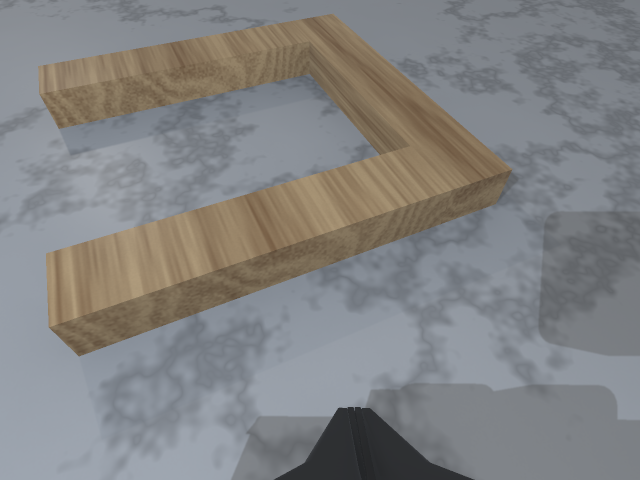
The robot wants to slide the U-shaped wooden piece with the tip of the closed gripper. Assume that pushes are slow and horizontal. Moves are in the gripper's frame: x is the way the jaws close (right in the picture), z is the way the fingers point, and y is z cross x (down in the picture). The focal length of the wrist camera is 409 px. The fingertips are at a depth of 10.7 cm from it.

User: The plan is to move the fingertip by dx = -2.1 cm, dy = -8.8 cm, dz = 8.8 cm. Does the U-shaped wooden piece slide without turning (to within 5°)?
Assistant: Yes
